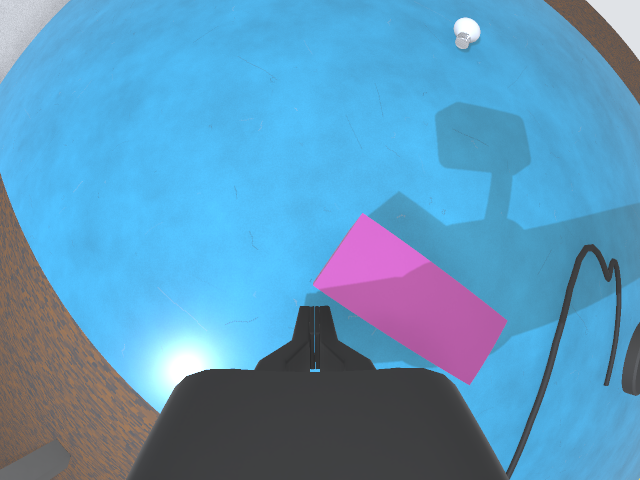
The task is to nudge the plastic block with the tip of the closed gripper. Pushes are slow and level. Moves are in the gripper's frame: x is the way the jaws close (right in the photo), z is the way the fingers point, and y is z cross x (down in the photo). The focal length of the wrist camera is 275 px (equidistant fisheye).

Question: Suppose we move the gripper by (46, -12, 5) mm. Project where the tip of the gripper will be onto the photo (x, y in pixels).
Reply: (400, 296)

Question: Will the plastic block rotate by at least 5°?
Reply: Yes

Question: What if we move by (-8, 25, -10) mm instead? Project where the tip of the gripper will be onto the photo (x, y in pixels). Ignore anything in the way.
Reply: (299, 372)
